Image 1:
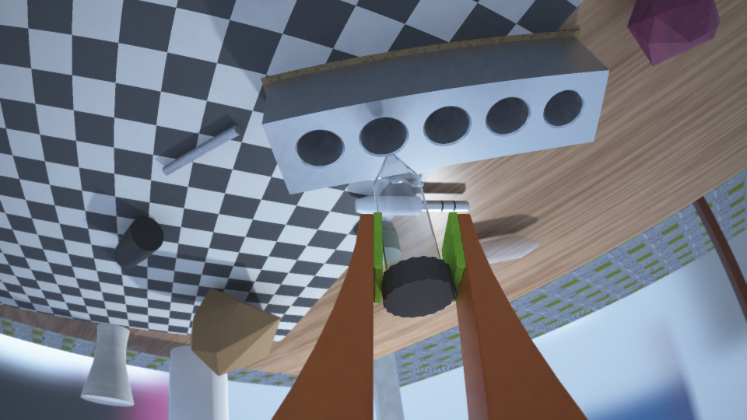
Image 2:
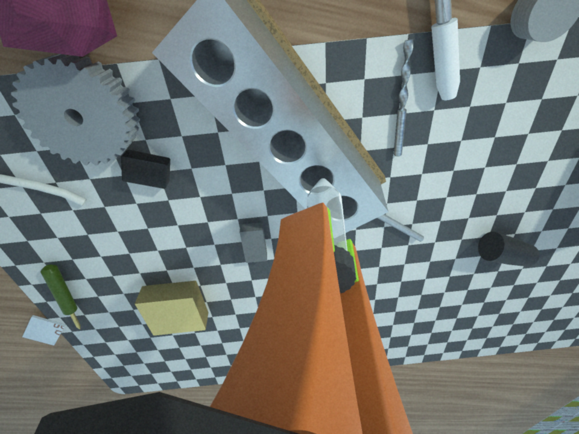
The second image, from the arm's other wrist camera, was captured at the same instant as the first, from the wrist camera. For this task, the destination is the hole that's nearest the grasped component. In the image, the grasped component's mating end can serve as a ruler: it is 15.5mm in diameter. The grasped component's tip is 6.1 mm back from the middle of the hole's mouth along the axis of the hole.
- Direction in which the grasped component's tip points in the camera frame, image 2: [0.05, -0.66, 0.75]
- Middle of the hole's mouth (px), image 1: [383, 137]
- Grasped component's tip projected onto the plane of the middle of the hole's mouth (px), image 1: [388, 146]
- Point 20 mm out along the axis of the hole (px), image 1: [391, 175]
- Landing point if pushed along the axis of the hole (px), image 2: [322, 174]
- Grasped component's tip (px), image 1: [390, 157]
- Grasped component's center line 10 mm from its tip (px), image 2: [323, 194]
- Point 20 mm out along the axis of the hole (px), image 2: [317, 206]
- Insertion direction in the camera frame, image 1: [-0.11, -0.73, 0.68]
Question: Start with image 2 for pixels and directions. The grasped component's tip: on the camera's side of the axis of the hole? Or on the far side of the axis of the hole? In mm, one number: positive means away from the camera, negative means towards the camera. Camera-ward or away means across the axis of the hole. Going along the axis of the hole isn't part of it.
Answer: -3.4
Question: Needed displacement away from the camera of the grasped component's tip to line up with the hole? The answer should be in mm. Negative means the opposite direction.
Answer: 3.4
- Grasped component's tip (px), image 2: [323, 181]
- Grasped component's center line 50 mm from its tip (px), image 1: [416, 278]
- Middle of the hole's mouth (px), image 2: [316, 180]
